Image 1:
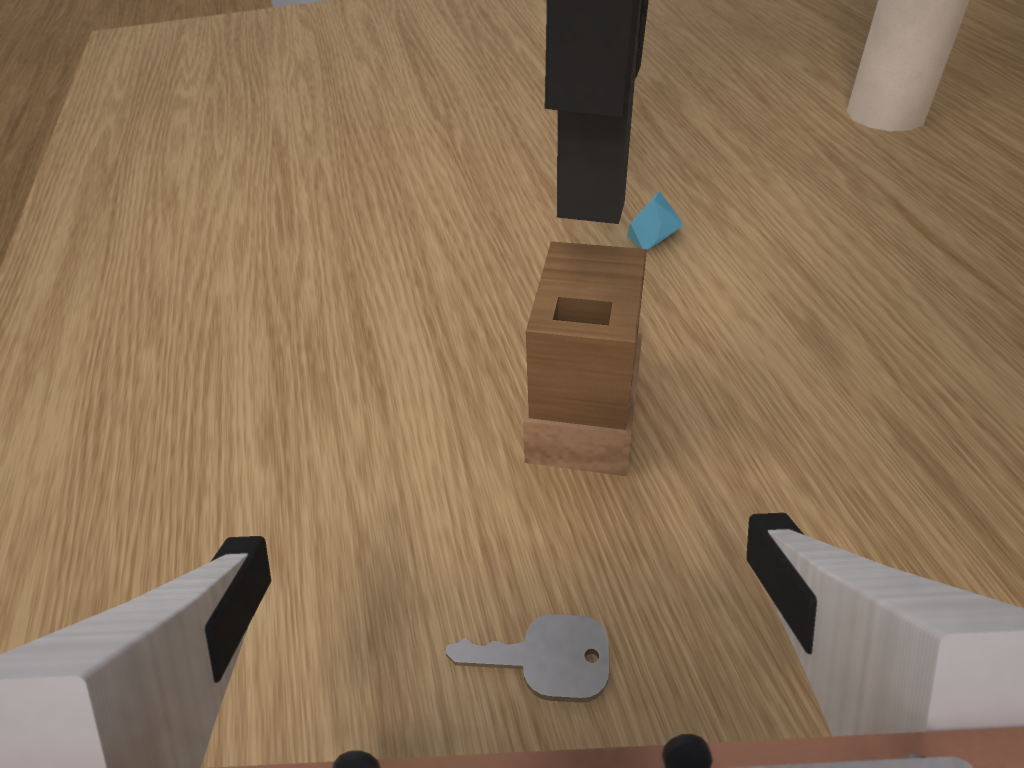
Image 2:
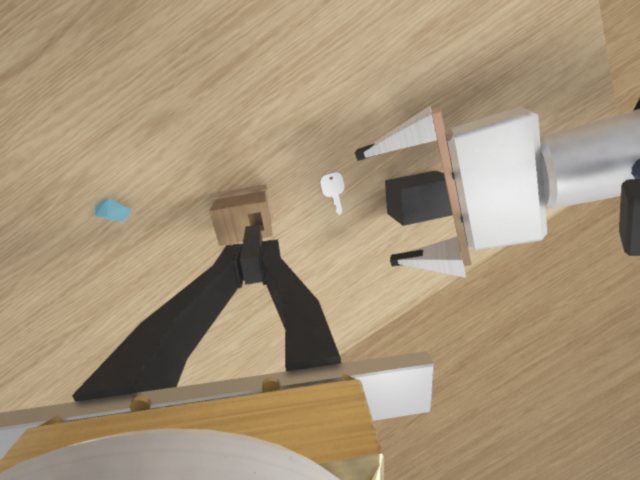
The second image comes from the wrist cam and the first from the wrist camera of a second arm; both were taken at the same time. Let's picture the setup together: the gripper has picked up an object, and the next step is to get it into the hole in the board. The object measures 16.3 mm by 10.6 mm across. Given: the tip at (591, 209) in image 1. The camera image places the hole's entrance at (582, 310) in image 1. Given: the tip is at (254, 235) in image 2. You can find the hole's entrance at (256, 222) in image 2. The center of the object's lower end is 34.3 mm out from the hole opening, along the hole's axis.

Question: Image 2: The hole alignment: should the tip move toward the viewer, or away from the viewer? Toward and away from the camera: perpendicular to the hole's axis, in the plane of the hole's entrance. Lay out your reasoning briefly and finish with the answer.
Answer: Image 2: tip at (254, 235), hole at (256, 222)
Image 1: tip at (591, 209), hole at (582, 310)
Let g be the gap along the axis, d the offset away from image 2's camera, and s the offset to the right in image 2
s ≈ -0.6 mm
In image 2 it looks 9.9 mm out along the axis: 0.32 g + 0.95 d = 9.9
In image 1 it looks 26.6 mm out along the axis: 0.77 g + 0.23 d - 0.59 s = 26.6
Solving: g = 34.4 mm, d = -1.2 mm
Answer: Away
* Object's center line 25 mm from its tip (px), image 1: (595, 119)
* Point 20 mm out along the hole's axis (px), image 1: (584, 255)
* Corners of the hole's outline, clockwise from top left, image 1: (558, 296), (612, 302), (608, 325), (552, 319)
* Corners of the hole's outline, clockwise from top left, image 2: (247, 214), (260, 211), (264, 230), (251, 232)
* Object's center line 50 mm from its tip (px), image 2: (252, 266)
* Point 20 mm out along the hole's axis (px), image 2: (255, 230)
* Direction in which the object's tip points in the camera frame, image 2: [-0.17, -0.37, 0.91]
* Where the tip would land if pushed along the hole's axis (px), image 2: (255, 221)
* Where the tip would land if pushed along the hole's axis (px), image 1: (586, 310)
